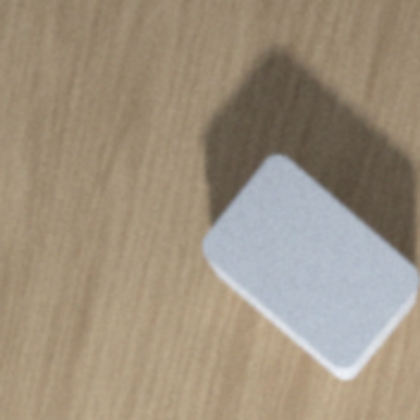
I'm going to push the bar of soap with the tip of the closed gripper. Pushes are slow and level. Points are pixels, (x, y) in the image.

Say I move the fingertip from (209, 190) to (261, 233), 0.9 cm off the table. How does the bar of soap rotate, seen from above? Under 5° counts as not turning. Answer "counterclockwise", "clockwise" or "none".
none
